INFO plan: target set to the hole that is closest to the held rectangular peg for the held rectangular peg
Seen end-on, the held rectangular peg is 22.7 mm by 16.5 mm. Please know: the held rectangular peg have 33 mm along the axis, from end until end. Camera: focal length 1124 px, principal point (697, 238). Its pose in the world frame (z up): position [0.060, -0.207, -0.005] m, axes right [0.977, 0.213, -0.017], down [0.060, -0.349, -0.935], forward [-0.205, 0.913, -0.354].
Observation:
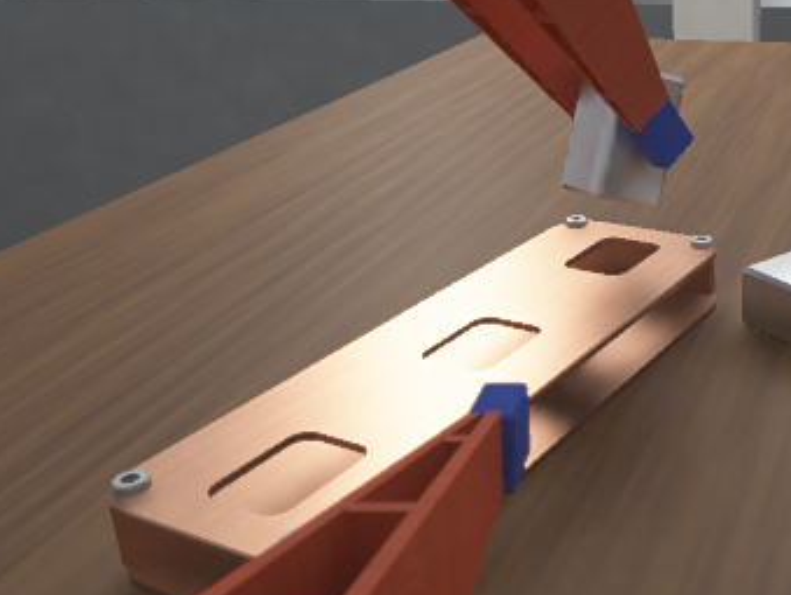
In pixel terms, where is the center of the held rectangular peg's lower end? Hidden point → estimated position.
(609, 197)
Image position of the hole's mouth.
(612, 255)
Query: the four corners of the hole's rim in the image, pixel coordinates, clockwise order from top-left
(557, 266), (606, 235), (665, 245), (619, 277)
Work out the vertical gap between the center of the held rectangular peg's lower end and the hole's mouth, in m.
0.0159 m
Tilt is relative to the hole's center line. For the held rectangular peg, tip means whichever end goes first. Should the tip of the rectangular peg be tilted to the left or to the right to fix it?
The tip should be tilted to the right.
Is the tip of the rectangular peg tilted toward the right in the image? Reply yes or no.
no
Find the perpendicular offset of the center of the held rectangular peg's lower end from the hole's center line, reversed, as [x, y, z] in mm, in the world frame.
[0.0, 0.2, 0.0]
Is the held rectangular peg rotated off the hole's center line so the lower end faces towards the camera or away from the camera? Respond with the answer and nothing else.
towards
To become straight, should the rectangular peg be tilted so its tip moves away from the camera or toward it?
It should be tilted so its tip moves away from the camera.
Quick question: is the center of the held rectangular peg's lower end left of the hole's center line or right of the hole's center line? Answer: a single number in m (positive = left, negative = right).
0.0001
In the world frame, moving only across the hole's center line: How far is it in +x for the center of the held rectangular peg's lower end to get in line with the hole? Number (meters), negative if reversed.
0.0000
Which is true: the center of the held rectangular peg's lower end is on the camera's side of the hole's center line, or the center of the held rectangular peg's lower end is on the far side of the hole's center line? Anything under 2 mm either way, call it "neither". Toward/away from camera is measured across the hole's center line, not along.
neither
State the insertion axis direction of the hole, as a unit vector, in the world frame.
[0.00, 0.00, -1.00]
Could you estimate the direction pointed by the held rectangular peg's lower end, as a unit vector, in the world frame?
[-0.16, -0.30, -0.94]
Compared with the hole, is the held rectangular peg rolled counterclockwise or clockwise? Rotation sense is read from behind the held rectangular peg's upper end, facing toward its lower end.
clockwise
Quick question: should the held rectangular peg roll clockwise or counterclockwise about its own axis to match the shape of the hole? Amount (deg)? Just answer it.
counterclockwise, 22°
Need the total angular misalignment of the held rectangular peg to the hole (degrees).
20°
